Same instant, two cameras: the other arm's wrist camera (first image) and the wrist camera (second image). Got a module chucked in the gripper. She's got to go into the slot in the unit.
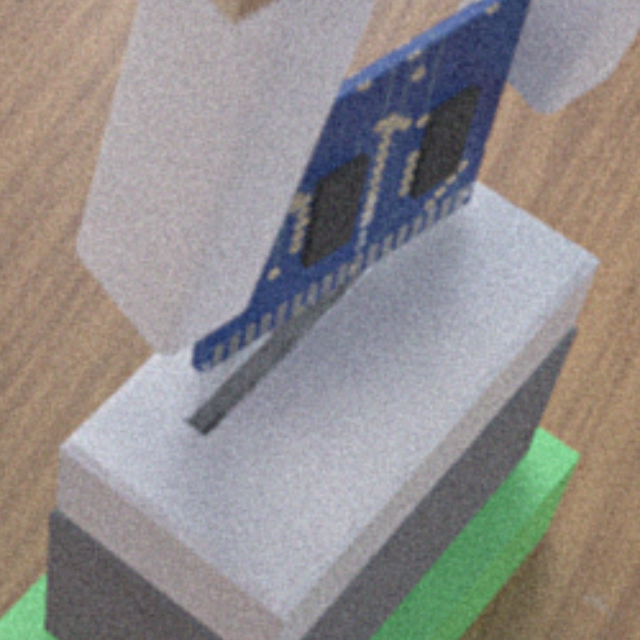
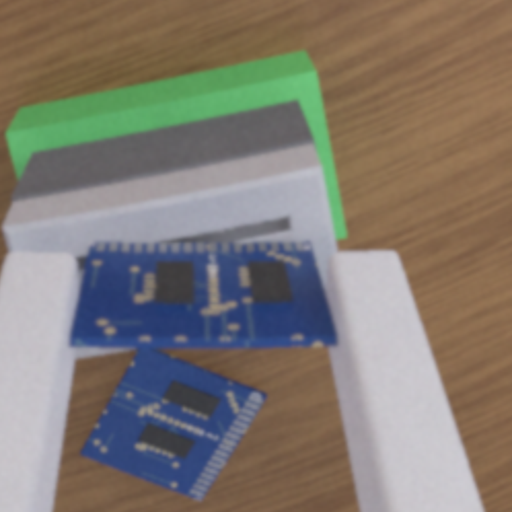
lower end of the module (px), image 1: (334, 281)
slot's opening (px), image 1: (311, 309)
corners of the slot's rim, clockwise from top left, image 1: (407, 193), (427, 206), (206, 435), (185, 420)
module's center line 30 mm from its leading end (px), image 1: (378, 88)
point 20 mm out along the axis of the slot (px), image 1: (337, 187)
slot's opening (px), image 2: (180, 246)
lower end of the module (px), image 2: (200, 246)
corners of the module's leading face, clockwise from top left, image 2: (90, 241), (310, 240), (309, 249), (90, 249)
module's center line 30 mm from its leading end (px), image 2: (203, 332)
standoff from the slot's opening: 1 mm
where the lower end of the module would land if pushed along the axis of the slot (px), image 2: (200, 243)
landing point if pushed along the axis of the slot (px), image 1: (332, 289)
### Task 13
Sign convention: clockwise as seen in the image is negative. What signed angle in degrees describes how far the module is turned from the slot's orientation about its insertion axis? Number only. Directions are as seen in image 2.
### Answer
-12
